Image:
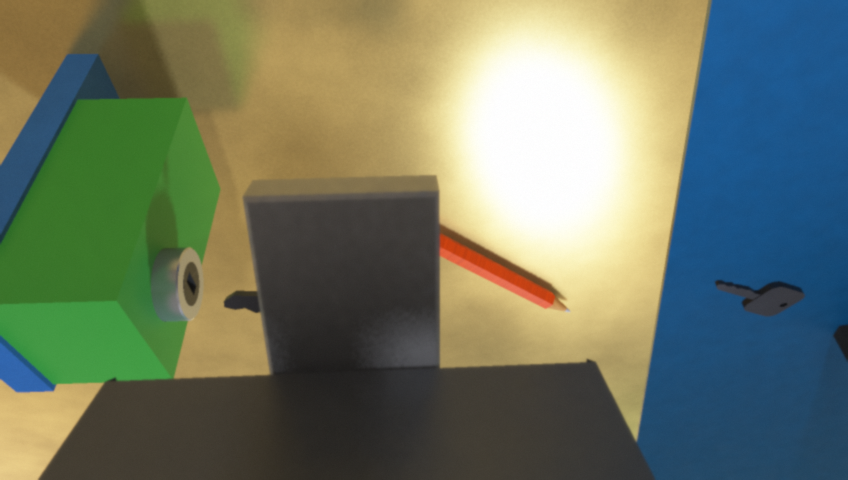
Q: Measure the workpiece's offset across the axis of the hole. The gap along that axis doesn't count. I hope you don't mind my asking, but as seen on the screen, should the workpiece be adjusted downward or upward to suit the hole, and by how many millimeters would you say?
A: Upward, 5 mm
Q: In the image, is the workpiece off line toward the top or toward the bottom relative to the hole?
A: Toward the bottom
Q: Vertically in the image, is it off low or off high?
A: Low
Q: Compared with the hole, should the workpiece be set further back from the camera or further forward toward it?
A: Further forward
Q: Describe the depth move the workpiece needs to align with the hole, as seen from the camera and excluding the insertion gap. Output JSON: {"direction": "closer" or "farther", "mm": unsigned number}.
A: {"direction": "closer", "mm": 6}
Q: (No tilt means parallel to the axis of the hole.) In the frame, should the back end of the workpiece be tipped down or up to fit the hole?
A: up
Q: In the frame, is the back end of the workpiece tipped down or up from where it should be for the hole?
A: down
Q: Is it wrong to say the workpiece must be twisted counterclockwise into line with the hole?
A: No
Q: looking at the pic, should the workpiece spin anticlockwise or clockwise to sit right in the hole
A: anticlockwise
